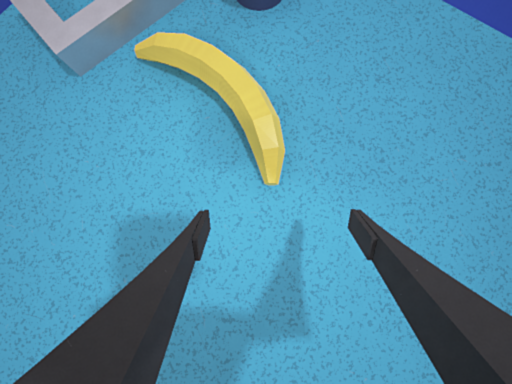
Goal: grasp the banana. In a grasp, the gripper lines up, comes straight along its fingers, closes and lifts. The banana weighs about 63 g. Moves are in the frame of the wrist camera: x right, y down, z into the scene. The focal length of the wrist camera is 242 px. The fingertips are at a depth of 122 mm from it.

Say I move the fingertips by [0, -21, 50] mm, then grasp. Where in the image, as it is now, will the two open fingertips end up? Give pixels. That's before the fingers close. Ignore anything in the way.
[223, 181] and [322, 180]

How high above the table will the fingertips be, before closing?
8 mm

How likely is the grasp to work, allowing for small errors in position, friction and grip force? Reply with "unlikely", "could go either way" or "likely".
unlikely
